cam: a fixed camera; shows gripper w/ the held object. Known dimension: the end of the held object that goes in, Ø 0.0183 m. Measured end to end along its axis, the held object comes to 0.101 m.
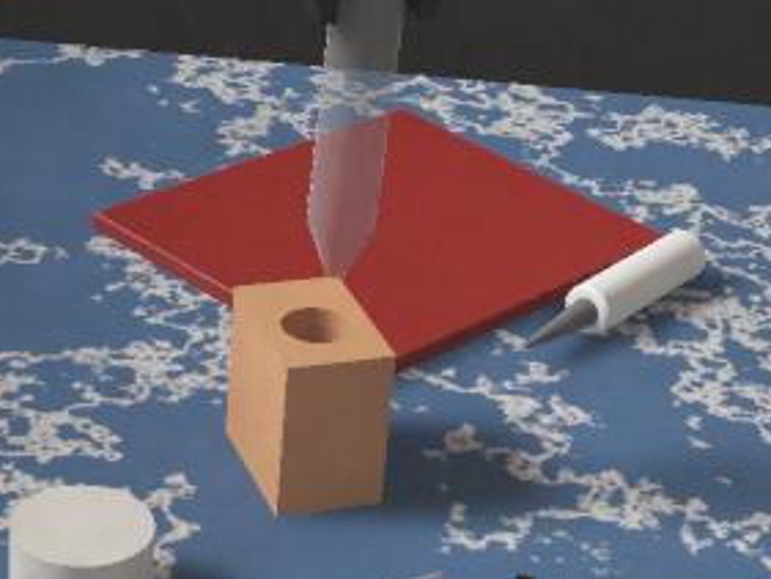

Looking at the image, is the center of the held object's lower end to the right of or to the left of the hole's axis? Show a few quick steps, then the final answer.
Lower end at (334, 275), hole at (316, 325)
Gap along the axis ≈ 16.8 mm
Pushed straight in, it lands at (330, 328)
Its miss has a component of 14.5 px right
Scale that way ≈ 3.64 px/mm
Offset = 14.5 / 3.64 = 4.0 mm
=> right

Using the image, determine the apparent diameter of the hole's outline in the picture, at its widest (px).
72 px

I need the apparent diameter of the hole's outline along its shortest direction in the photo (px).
35 px

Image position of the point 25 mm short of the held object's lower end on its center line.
(344, 192)

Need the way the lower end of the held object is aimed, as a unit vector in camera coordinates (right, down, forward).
[-0.15, 0.81, 0.56]

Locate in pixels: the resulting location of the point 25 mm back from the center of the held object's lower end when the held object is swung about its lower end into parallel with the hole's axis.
(341, 191)
